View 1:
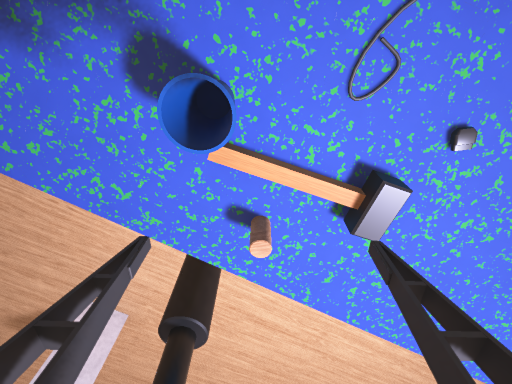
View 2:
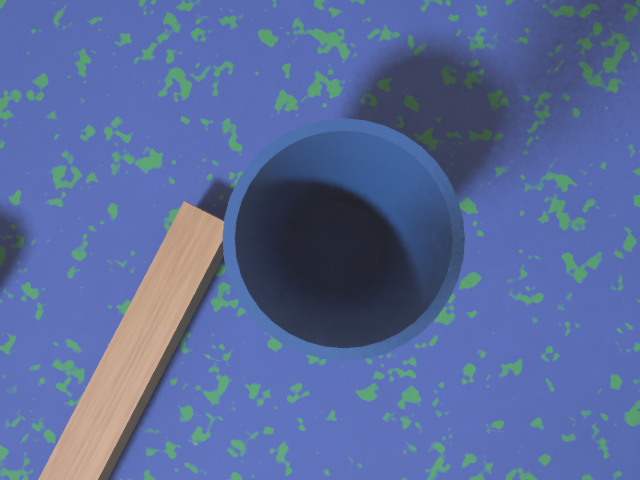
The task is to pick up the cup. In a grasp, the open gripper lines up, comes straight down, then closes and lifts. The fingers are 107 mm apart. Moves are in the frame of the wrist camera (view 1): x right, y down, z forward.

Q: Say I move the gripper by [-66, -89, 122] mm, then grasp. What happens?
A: It's held firmly, and lifts cleanly.

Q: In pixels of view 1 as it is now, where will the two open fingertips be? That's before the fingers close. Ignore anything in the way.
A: [130, 123] and [244, 125]

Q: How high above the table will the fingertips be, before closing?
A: 81 mm

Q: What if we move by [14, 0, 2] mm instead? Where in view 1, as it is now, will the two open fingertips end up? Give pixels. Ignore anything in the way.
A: [180, 240] and [396, 245]

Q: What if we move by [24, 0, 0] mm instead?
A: [199, 241] and [418, 246]
